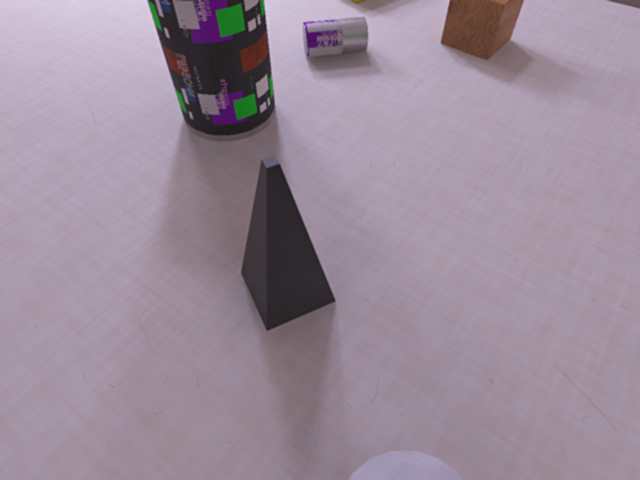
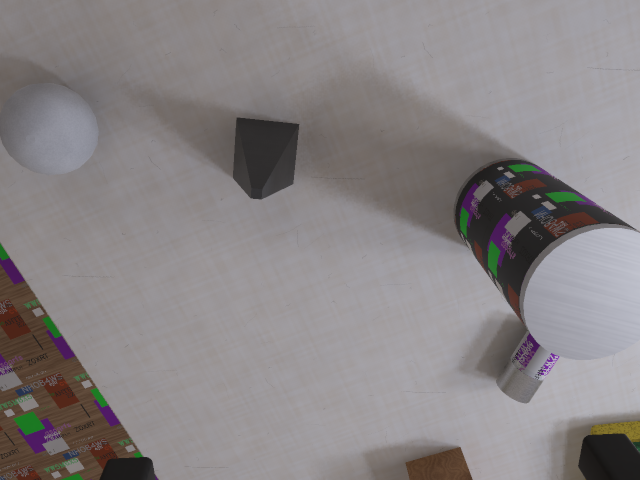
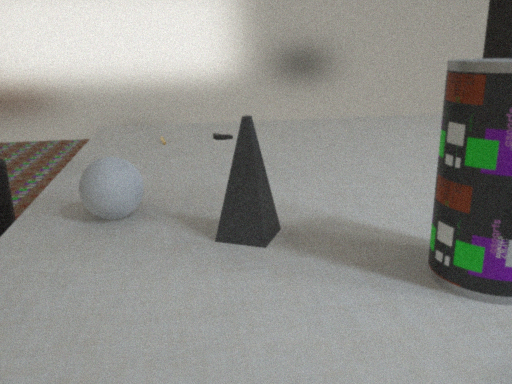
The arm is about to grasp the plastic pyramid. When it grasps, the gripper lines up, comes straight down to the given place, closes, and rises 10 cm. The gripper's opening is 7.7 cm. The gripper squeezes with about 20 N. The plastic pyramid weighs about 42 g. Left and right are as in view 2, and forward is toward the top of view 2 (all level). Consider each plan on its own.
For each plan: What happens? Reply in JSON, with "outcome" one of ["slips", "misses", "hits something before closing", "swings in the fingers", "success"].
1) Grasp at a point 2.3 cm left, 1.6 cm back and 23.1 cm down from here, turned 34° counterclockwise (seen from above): {"outcome": "slips"}
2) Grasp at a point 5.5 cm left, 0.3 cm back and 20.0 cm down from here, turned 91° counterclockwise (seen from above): {"outcome": "misses"}
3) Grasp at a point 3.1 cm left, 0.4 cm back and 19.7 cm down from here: {"outcome": "success"}
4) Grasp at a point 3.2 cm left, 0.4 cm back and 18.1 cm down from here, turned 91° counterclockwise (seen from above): {"outcome": "success"}
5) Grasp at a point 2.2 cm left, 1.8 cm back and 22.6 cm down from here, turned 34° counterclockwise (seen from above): {"outcome": "slips"}
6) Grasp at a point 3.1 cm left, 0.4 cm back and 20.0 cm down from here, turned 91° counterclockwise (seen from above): {"outcome": "success"}
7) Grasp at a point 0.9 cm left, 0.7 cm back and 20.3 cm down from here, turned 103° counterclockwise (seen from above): {"outcome": "misses"}
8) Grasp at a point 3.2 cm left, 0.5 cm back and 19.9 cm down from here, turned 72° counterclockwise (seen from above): {"outcome": "success"}
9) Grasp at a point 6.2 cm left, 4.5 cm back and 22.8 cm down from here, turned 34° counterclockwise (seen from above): {"outcome": "hits something before closing"}
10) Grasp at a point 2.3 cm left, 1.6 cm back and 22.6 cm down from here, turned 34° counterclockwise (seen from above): {"outcome": "slips"}
